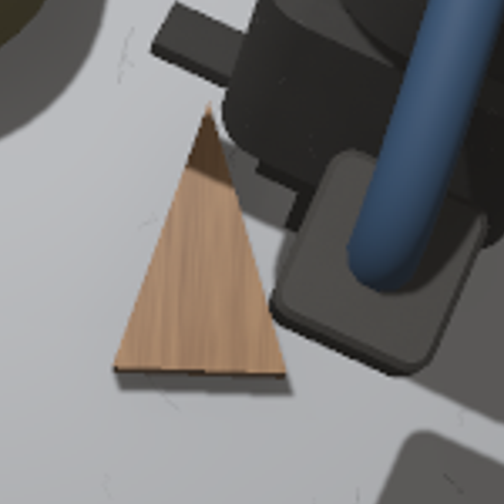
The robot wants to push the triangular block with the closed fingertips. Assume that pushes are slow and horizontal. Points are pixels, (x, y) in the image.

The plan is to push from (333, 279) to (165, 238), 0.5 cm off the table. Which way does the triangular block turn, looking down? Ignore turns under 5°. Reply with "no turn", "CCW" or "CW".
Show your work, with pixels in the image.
In the image, it goes mostly left.
The center of mass is at (202, 282).
The push's line passes above the center of mass.
Pushing left, above the center of mass, turns it counterclockwise.
Answer: CCW
